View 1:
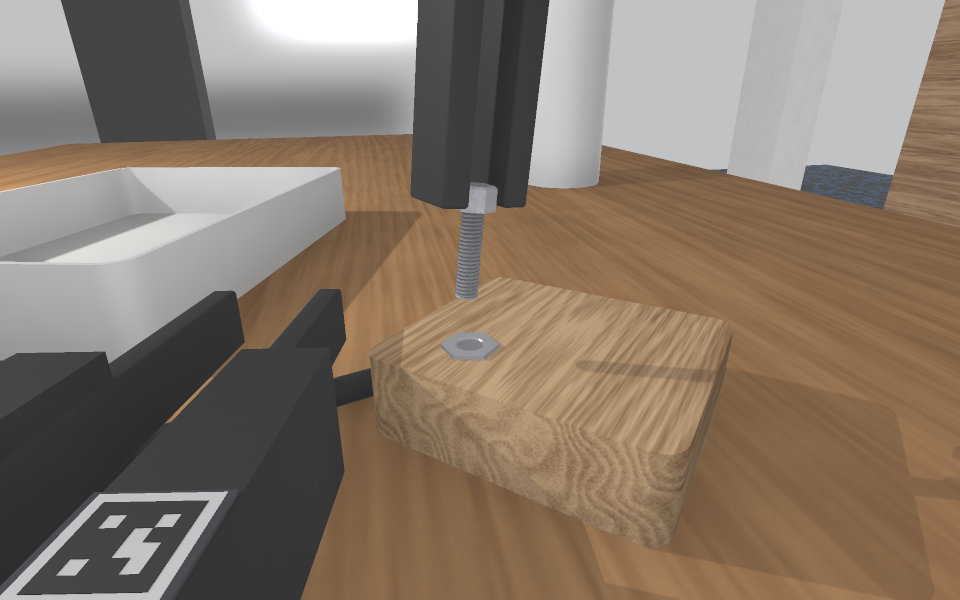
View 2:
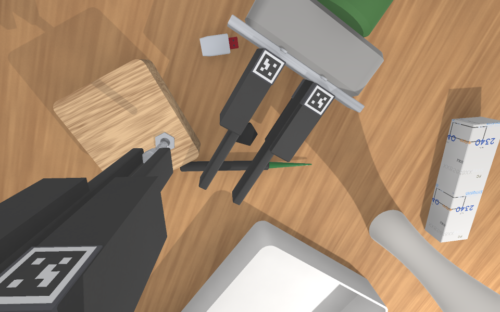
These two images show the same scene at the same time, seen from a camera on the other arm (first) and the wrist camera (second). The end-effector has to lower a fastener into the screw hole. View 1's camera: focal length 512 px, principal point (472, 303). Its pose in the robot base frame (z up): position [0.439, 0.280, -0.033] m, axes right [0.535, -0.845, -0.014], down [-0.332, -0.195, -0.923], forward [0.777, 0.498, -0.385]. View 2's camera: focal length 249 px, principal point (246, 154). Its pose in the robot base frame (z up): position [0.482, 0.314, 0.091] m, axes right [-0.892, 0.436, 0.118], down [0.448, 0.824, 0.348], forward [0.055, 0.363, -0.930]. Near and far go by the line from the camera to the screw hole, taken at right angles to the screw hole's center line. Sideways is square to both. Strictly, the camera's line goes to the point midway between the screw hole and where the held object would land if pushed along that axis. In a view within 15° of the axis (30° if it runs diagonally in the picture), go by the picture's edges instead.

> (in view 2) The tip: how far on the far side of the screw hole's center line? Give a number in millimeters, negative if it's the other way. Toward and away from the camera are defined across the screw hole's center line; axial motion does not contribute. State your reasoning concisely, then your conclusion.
View 2: tip at (164, 145), screw hole at (164, 142)
View 1: tip at (466, 296), screw hole at (469, 343)
Let g be the gap along the axis, d the offset away from view 2's camera, and s the offset to the right in view 2
s ≈ 0.5 mm
In view 2 it looks 1.8 mm out along the axis: 0.35 g + 0.94 d = 1.8
In view 1 it looks 12.0 mm out along the axis: 0.89 g + 0.45 d + 0.03 s = 12.0
Solving: g = 15.4 mm, d = -3.8 mm
Final answer: -3.8

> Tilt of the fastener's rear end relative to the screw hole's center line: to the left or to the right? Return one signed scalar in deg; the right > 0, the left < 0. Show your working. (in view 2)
Tip at (164, 145)
10 mm back along its center line: (159, 149)
If it were straight, that would be at (161, 149)
The difference has a component of 1.5 px to the left
At about 1.56 px/mm, that's 1.5 / 1.56 = 1.0 mm
Its rear end leans asin(1.0 / 10) = 6° that way, so its tip points to the right
Final answer: -6
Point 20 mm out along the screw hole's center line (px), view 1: (468, 274)
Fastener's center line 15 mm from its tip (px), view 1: (470, 238)
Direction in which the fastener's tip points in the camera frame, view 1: [-0.08, 0.94, 0.34]
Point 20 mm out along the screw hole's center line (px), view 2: (159, 151)
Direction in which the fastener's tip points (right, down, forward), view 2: [-0.01, -0.34, 0.94]
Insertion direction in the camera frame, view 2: [-0.12, -0.35, 0.93]
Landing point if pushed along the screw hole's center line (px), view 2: (167, 138)
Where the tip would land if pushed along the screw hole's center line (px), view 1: (467, 350)

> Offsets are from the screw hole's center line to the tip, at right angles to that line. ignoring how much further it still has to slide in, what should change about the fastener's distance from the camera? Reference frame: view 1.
make it farther

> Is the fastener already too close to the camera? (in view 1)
Yes

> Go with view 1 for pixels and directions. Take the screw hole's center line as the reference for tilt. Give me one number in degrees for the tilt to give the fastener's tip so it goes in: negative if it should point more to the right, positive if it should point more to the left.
-6°

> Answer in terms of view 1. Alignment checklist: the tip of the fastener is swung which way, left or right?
left
